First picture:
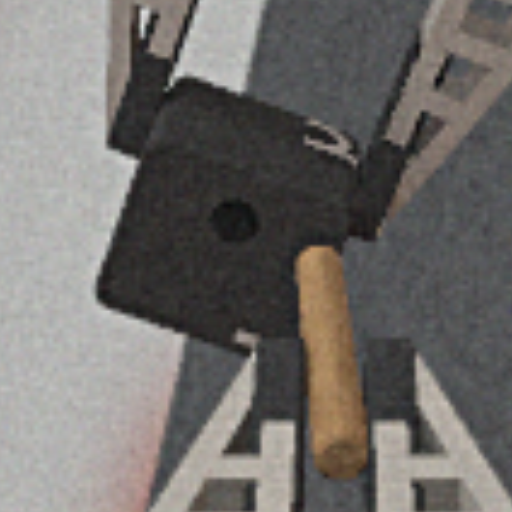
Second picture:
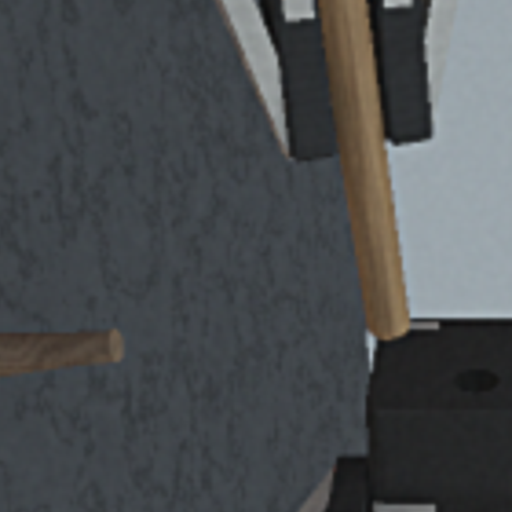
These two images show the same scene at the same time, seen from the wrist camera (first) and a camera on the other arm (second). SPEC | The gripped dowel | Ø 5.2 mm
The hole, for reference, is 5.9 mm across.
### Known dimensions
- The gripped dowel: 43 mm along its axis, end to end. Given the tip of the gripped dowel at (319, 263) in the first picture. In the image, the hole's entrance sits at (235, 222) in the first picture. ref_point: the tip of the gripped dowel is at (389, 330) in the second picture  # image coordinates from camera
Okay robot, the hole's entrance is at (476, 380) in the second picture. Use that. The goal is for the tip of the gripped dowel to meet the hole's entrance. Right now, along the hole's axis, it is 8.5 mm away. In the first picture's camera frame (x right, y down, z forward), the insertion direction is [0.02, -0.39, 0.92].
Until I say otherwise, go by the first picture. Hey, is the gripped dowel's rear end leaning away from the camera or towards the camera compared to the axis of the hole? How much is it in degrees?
3° towards

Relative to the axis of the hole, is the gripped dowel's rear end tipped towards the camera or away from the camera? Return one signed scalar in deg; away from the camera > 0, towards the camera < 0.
-3

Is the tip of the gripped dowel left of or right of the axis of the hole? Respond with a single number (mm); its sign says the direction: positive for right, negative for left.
11

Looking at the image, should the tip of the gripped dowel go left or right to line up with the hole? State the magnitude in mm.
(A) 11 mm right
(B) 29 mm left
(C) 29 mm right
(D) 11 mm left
D

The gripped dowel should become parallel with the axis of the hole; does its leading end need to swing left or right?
right
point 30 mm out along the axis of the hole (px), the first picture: (203, 344)
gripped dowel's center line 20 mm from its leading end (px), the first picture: (328, 342)
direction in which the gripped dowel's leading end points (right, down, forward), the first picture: [-0.08, -0.36, 0.93]
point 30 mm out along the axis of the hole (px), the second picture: (476, 152)
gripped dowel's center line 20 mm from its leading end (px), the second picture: (367, 178)
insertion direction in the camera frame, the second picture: [0.00, 0.88, 0.47]
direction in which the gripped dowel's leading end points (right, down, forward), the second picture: [0.09, 0.84, 0.53]
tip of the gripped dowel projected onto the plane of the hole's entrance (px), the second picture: (392, 391)
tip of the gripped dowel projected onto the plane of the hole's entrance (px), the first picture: (323, 232)
